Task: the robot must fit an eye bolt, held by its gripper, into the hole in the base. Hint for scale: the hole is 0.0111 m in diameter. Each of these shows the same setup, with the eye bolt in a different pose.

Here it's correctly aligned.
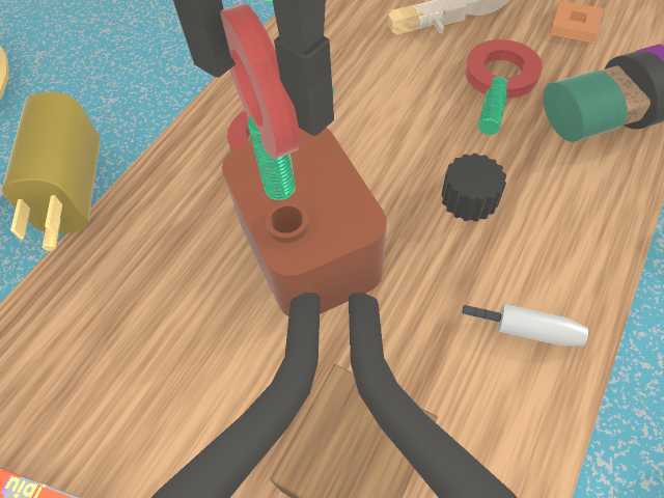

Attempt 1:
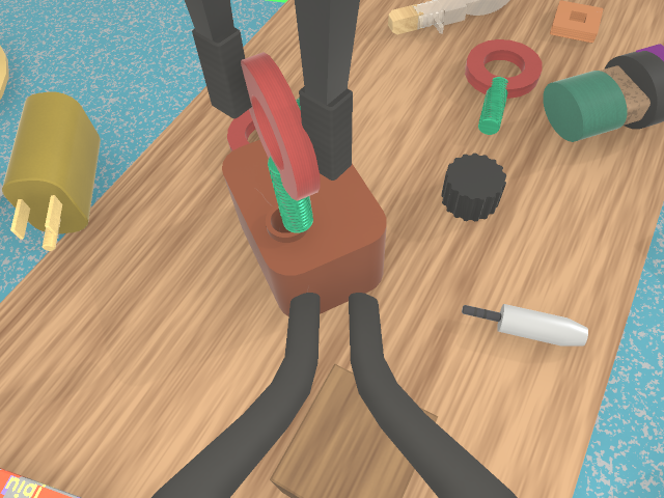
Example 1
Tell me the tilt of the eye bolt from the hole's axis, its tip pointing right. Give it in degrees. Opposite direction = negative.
1.1
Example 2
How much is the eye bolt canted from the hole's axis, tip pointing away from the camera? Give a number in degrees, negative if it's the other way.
0.4
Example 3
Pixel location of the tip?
x=298, y=220
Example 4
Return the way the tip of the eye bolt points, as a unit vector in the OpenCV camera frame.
[0.06, 0.51, 0.86]

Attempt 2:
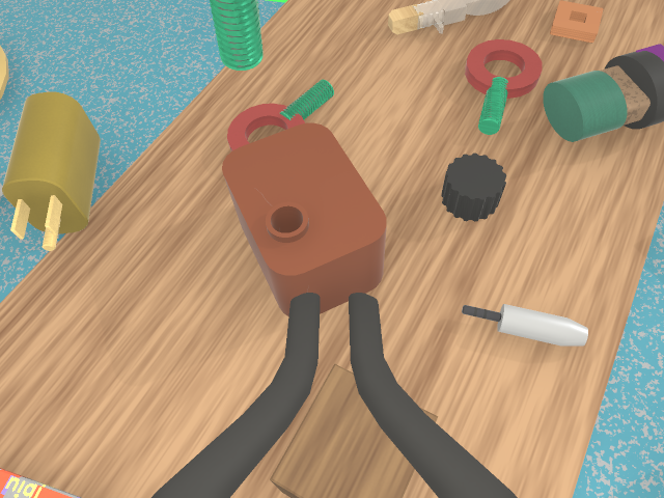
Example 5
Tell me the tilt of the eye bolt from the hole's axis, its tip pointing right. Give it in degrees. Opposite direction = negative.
-4.1
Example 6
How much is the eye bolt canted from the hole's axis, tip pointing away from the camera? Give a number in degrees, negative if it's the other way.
4.4
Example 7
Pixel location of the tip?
x=241, y=56
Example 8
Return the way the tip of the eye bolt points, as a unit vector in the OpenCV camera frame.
[-0.04, 0.47, 0.88]

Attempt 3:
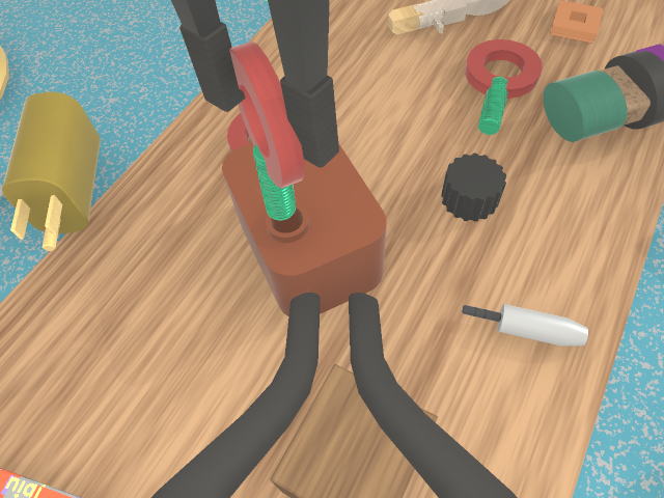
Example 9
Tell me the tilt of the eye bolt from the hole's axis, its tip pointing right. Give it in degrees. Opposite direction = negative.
-1.4
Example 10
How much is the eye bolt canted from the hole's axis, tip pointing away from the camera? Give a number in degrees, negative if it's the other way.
1.9
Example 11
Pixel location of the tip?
x=281, y=208
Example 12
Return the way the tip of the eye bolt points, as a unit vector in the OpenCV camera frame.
[0.01, 0.49, 0.87]

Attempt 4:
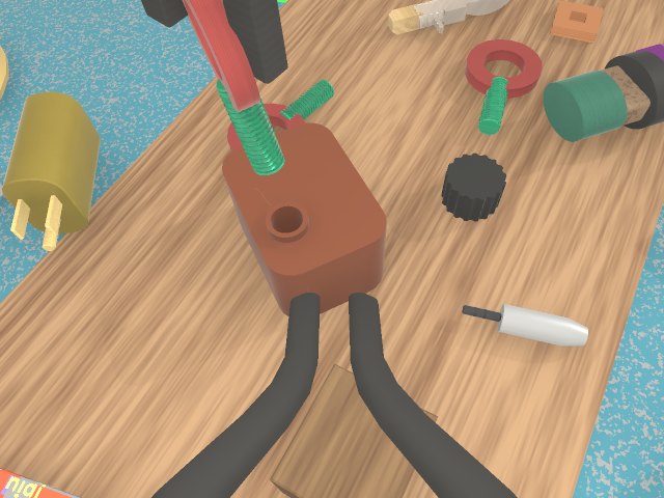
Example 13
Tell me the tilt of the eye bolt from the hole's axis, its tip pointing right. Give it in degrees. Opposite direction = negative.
8.4
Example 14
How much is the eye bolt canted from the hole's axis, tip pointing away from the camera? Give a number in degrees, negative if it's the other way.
-11.5
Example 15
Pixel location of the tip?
x=269, y=164
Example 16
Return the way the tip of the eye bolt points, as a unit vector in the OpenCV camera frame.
[0.23, 0.63, 0.74]

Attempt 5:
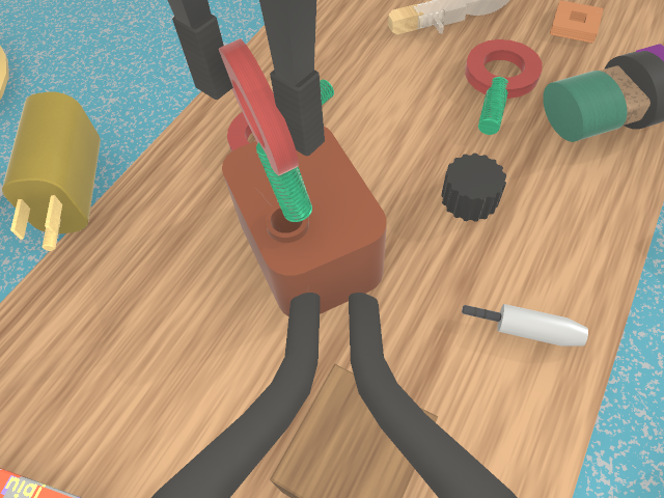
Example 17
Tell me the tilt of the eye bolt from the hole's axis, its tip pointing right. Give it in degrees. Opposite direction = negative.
7.9
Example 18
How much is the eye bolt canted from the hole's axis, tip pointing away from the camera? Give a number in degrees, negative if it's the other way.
-9.1
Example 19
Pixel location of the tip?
x=298, y=211
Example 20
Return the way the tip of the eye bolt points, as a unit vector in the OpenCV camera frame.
[0.21, 0.61, 0.76]

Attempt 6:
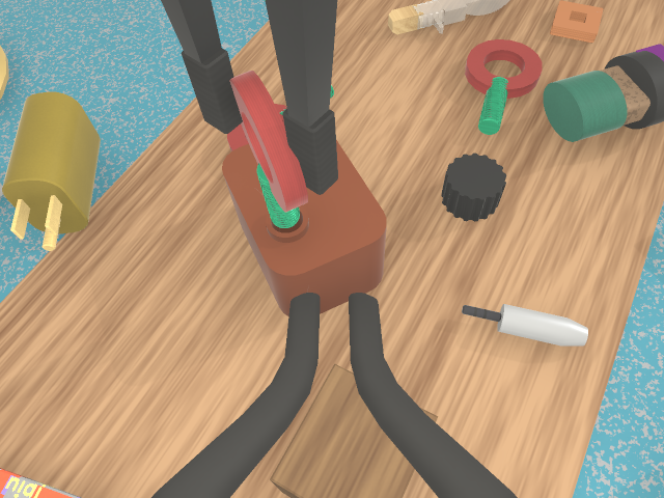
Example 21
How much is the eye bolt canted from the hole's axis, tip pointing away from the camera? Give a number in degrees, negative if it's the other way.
8.2
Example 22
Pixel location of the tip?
x=285, y=215
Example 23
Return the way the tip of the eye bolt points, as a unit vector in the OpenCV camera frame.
[0.03, 0.39, 0.92]

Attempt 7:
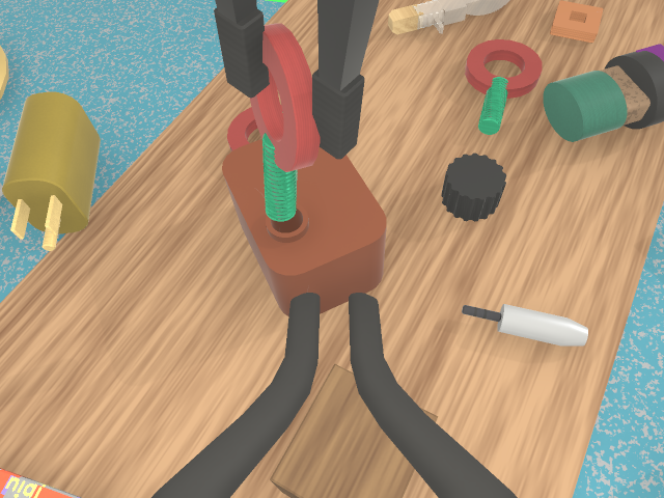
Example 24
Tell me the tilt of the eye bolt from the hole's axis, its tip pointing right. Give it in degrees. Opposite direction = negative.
-8.3
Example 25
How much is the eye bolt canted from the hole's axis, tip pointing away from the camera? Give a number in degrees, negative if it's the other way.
-6.3
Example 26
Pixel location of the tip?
x=280, y=210
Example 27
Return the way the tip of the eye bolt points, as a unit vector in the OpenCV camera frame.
[-0.07, 0.63, 0.77]
